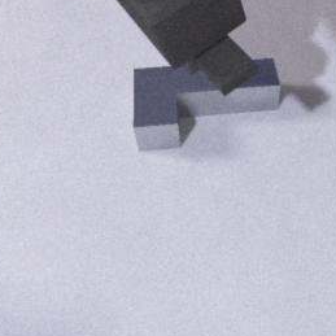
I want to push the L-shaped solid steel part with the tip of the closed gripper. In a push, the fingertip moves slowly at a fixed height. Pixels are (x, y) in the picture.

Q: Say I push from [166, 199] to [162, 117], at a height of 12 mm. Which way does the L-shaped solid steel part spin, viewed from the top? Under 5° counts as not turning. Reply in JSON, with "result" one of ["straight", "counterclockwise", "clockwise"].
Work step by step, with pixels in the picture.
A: In the picture, it goes mostly up.
The center of mass is at [196, 96].
The push's line passes left of the center of mass.
Pushing up, left of the center of mass, turns it clockwise.
Answer: {"result": "clockwise"}
